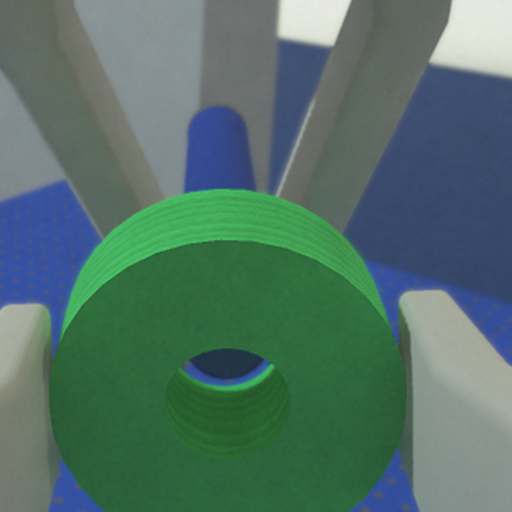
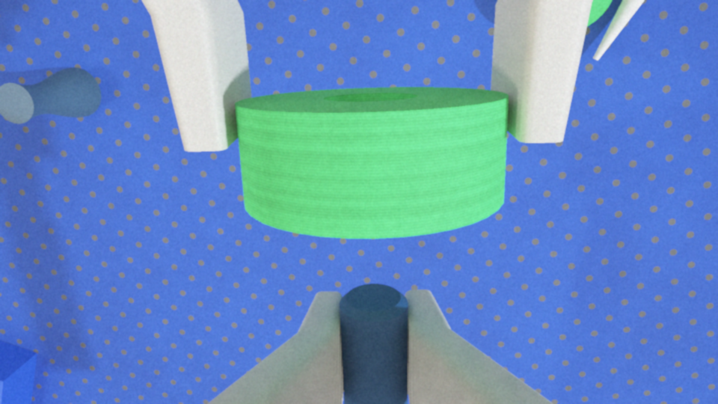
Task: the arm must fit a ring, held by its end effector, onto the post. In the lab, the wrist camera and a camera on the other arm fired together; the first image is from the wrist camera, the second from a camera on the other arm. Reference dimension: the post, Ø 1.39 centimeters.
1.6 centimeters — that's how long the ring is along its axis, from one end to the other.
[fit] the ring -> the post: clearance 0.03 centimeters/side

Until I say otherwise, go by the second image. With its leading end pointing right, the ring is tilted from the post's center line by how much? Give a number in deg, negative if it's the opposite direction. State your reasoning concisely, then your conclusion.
Leading end at [373, 195]
10 mm back along its center line: [371, 134]
If it were straight, that would be at [371, 134]
The difference has a component of 0.2 px left
At about 6.44 px/mm, that's 0.2 / 6.44 = 0.0 mm
Its back end leans asin(0.0 / 10) = 0° that way
Final answer: 0
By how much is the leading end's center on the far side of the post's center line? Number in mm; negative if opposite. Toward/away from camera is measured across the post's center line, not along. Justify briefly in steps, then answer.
The second image: leading end at [373, 195], post at [373, 296]
The first image: leading end at [224, 336], post at [226, 343]
Let g be the gap along the axis, d the offset away from the second image's camera, and s the offset to the right in the second image
s ≈ 0.4 mm
In the second image it looks 16.0 mm out along the axis: 0.87 g + 0.5 d = 16.0
In the first image it looks -0.9 mm out along the axis: 0.43 g + 0.9 d - 0.01 s = -0.9
Solving: g = 26.1 mm, d = -13.5 mm
Final answer: -13.5
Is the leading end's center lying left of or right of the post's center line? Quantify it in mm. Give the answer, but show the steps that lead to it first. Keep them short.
Leading end at [373, 195], post at [373, 296]
Gap along the axis ≈ 26.4 mm
Pushed straight on, it lands at [376, 335]
Its miss has a component of 1.9 px right
Scale that way ≈ 5.26 px/mm
Offset = 1.9 / 5.26 = 0.4 mm
Final answer: Right, 0.4 mm
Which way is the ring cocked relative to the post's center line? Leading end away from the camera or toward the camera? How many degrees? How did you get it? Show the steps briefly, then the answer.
If it were straight, the ring would be seen about 71° from end-on
It's seen about 75° from end-on
Its back end leans 75 - 71 = 4° away from the camera, so its leading end points toward the camera
Final answer: Toward, 4°
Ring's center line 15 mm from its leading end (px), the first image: [227, 401]
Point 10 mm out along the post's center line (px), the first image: [227, 373]
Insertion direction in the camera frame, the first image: [0.02, -0.23, 0.97]
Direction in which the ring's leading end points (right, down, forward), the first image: [0.01, -0.30, 0.95]
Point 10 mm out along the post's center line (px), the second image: [372, 251]
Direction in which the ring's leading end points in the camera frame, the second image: [0.03, 0.96, 0.28]
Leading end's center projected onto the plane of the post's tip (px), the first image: [221, 262]
